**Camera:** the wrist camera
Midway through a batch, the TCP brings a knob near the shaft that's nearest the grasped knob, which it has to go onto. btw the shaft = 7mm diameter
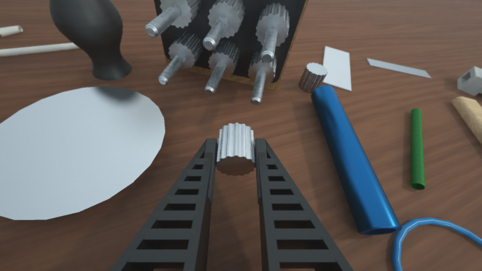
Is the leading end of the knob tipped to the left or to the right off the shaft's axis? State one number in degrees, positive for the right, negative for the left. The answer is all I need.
-10
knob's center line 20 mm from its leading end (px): [235, 165]
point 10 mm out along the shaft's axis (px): [253, 113]
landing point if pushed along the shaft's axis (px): [243, 105]
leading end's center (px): [236, 134]
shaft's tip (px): [255, 102]
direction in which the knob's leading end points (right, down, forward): [0.00, -0.76, 0.65]
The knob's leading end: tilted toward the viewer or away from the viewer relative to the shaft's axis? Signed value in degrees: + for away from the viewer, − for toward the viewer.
2
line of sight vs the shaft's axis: 41°
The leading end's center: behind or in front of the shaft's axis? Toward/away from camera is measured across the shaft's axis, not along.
behind
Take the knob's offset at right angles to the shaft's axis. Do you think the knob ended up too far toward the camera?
No
